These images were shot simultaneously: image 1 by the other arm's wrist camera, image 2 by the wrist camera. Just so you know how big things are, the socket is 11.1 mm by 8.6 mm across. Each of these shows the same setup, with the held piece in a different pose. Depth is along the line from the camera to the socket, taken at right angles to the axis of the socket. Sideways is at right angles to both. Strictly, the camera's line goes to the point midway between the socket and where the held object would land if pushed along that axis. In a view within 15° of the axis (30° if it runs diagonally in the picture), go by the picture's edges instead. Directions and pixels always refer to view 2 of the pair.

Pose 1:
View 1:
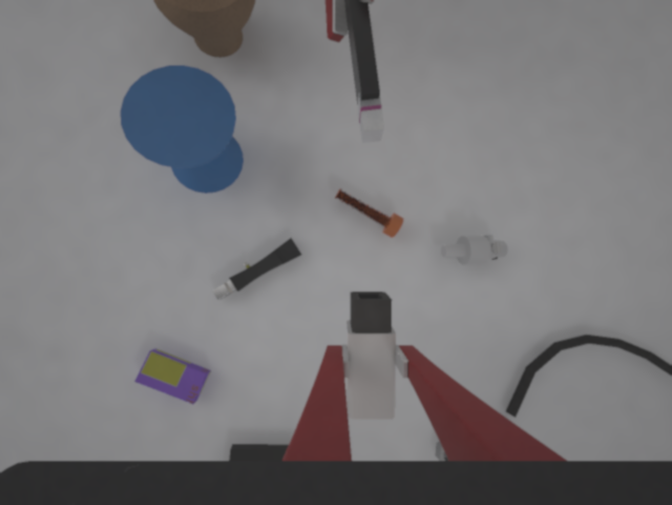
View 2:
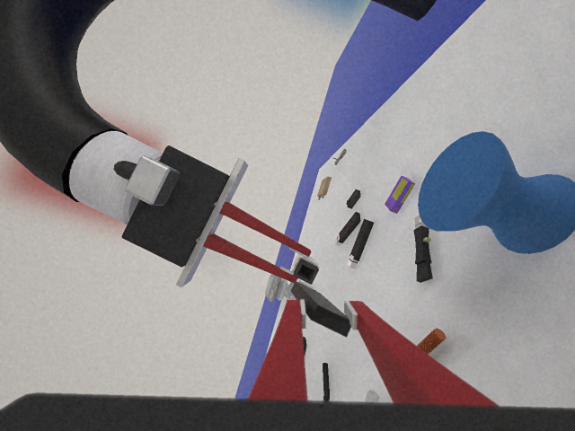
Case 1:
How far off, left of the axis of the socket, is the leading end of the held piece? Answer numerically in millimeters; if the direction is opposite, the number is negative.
4.9

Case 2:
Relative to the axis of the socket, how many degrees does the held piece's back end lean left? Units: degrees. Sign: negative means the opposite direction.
-10

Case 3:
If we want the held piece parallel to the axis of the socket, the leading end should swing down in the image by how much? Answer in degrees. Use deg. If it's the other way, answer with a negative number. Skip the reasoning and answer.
-2

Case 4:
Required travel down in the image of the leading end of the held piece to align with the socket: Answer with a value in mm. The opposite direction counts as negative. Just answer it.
2.2

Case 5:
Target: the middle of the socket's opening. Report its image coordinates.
(306, 272)

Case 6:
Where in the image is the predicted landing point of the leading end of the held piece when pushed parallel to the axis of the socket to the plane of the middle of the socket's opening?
(300, 269)

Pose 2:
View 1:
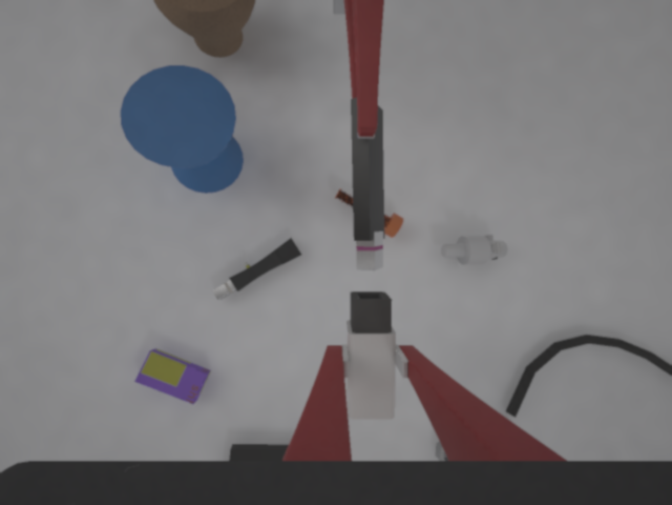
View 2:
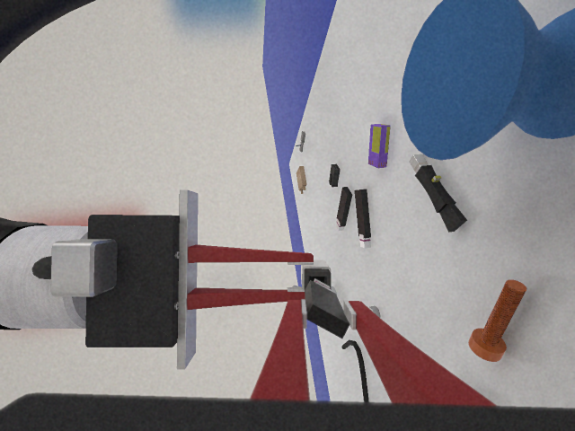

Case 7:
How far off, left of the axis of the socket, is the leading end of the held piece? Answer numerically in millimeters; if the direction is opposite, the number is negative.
0.0

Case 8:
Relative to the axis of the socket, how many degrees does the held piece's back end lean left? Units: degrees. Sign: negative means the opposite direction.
2

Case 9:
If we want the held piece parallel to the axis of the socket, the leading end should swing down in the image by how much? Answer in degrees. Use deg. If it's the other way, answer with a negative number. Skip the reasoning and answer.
-2

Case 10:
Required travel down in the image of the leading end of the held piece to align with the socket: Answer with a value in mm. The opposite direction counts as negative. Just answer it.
-0.2

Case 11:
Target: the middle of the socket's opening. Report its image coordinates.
(317, 283)

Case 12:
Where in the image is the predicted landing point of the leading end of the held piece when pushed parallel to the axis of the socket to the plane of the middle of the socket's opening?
(317, 283)

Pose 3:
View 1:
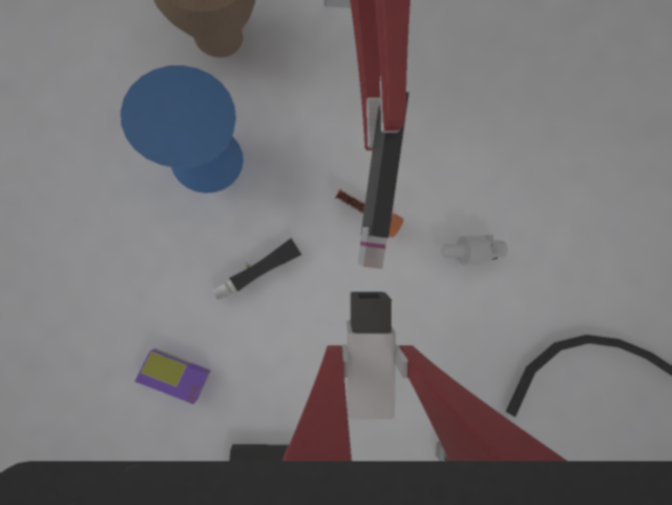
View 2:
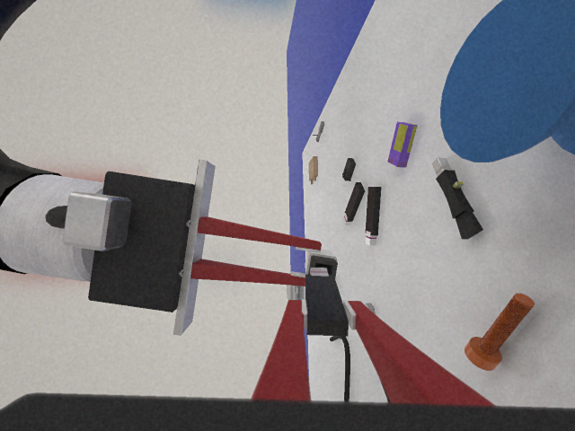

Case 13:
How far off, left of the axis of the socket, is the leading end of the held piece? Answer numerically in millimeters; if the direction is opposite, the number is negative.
4.2

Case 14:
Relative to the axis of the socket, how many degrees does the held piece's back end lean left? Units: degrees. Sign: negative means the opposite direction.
1

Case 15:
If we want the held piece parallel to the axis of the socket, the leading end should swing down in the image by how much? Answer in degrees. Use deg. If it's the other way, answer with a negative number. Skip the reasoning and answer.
8

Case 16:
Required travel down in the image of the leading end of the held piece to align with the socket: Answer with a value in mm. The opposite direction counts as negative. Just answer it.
1.2

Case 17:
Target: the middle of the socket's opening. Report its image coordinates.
(323, 270)

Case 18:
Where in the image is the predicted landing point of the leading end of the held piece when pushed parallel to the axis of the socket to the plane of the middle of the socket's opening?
(316, 269)

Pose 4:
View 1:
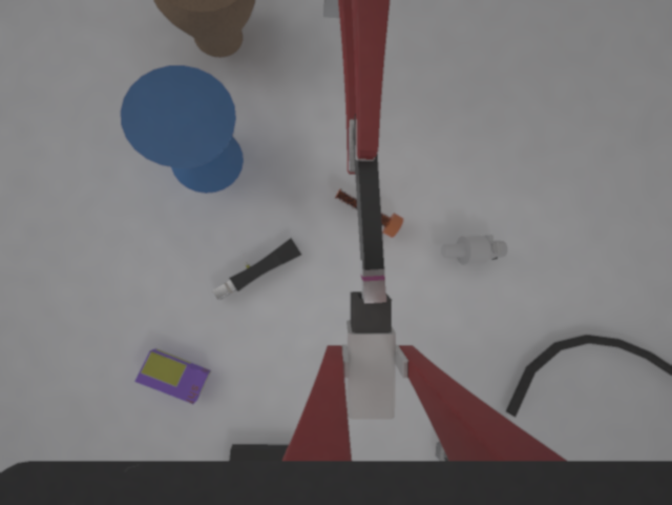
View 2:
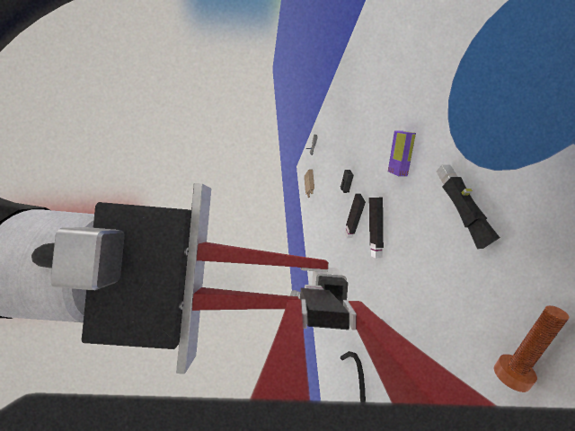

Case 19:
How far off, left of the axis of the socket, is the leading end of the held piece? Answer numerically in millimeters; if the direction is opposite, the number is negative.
11.6

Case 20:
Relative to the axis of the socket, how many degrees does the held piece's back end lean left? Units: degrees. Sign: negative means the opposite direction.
-3

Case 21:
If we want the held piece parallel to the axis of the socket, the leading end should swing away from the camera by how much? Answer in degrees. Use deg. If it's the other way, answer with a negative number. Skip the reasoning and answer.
-2

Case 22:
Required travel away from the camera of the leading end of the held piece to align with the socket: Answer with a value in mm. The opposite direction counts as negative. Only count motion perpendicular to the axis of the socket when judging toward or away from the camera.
6.2

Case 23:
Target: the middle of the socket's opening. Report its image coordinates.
(333, 292)

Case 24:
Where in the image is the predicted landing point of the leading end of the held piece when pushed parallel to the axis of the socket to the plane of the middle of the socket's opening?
(312, 290)

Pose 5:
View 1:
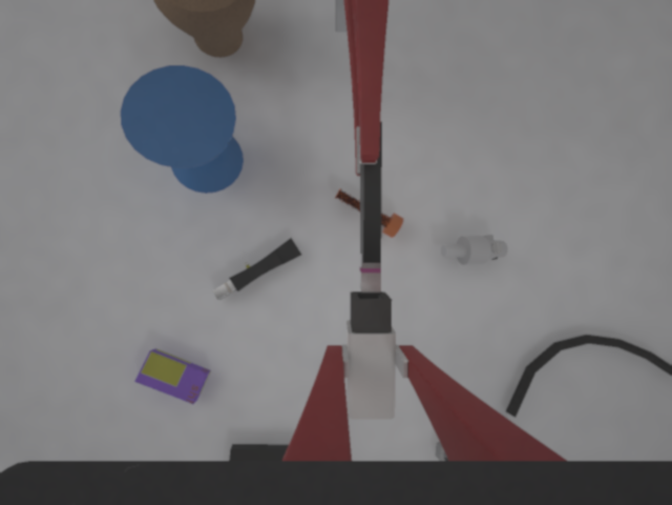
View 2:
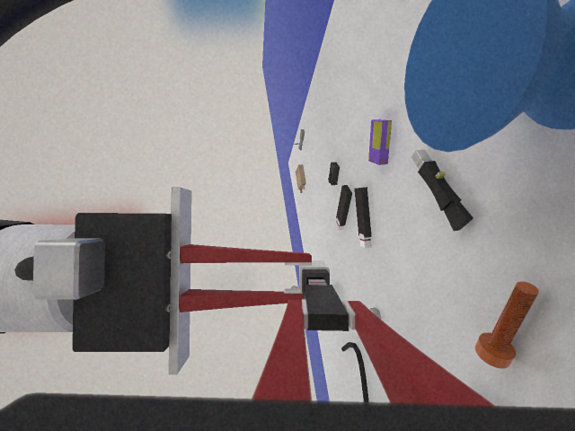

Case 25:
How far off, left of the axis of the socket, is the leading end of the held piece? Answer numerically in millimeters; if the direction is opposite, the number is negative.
0.0

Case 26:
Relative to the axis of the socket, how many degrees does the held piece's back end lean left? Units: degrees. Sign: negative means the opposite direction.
0

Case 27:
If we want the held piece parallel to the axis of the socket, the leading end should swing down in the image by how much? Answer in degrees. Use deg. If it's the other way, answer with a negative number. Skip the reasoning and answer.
0

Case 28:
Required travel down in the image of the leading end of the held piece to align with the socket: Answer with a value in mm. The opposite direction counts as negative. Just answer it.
0.0

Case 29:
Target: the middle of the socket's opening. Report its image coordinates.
(316, 284)

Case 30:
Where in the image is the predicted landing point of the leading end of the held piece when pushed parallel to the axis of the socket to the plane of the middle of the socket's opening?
(316, 284)
